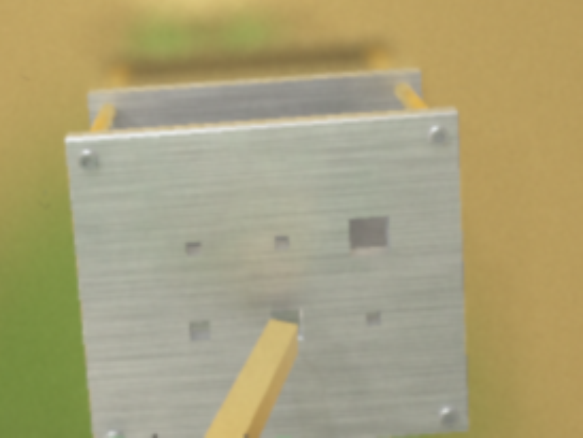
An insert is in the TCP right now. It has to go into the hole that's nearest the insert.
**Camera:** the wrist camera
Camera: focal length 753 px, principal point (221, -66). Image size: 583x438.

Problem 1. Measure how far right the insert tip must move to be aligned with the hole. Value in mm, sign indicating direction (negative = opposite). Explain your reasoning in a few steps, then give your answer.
Tip at (284, 335), hole at (286, 325)
Gap along the axis ≈ 8.1 mm
Pushed straight in, it lands at (281, 315)
Its miss has a component of 3.9 px left
Scale that way ≈ 3.9 px/mm
Offset = 3.9 / 3.9 = 1.0 mm
So: 1.0
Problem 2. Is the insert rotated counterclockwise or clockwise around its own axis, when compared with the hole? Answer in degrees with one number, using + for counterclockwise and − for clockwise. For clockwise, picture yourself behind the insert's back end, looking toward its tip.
-3
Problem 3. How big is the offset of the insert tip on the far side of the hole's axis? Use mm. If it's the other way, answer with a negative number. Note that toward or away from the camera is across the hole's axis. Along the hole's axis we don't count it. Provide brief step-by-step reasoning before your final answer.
Tip at (284, 335), hole at (286, 325)
Gap along the axis ≈ 8.1 mm
Pushed straight in, it lands at (281, 315)
Its miss has a component of 10.6 px closer to the camera
Scale that way ≈ 3.65 px/mm
Offset = 10.6 / 3.65 = 2.9 mm
So: -2.9
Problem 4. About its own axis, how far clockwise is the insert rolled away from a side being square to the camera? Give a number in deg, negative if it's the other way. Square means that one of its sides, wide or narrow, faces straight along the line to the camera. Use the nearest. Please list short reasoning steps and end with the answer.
Across its tip, its midline runs from (270, 332) to (298, 338)
Square to the camera, that would run from (271, 327) to (297, 344)
So it's rolled about 25° counterclockwise
So: -25
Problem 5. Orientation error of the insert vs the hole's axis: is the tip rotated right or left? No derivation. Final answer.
right
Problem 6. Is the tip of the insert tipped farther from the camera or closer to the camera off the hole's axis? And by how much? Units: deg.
farther, 6 degrees
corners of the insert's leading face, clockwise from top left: (270, 318), (298, 324), (298, 352), (270, 346)
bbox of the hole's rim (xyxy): [271, 310, 301, 339]
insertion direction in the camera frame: [-0.01, -0.11, 0.99]
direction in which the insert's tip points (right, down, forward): [0.36, -0.05, 0.93]
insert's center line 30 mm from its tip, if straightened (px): (297, 429)
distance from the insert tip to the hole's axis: 3.1 mm
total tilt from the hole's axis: 22 degrees
